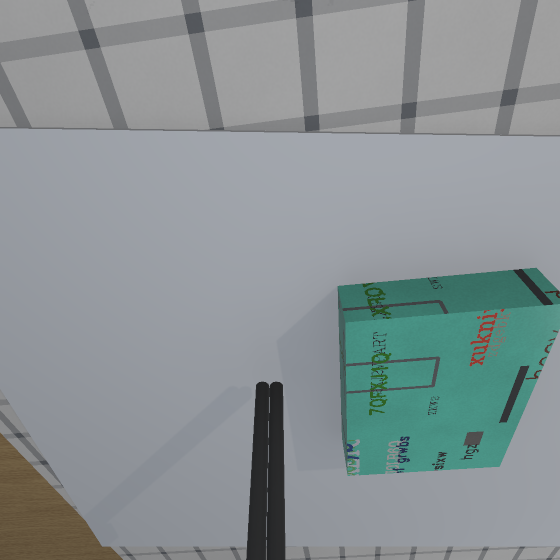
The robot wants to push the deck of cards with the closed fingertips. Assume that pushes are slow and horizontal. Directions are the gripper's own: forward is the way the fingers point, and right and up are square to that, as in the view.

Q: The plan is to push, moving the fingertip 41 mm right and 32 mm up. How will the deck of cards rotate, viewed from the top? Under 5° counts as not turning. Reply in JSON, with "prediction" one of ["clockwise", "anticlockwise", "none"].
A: {"prediction": "clockwise"}

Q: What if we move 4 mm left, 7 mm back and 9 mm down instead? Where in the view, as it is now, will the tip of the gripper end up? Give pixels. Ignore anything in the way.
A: (258, 418)
